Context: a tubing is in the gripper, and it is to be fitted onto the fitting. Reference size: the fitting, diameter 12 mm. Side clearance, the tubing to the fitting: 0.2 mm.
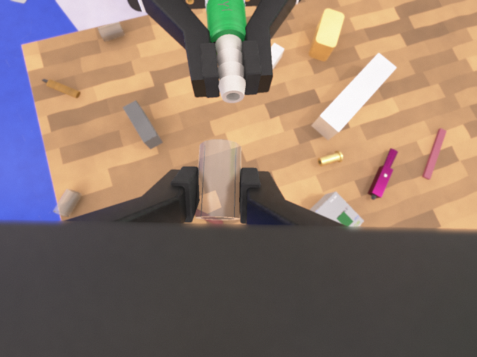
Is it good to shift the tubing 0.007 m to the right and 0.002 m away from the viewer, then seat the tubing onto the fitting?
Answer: Not yet. Tilt the tubing's rear end 6 degrees to the right, pivoting on its leading end. Then make that move, and push it straight on.
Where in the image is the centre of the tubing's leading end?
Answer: (220, 147)
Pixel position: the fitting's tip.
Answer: (232, 97)
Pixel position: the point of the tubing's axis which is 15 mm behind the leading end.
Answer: (219, 184)
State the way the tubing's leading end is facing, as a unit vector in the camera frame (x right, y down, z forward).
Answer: [0.02, -0.97, 0.24]
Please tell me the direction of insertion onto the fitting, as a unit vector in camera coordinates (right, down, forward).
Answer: [-0.08, -0.97, 0.23]
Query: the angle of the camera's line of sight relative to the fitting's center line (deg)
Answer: 58
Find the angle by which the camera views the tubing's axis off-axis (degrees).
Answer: 69
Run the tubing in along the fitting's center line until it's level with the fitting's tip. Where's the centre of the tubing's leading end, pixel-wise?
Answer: (217, 95)
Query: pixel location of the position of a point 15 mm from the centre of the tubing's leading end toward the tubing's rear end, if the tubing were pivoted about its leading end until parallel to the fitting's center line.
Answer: (223, 184)
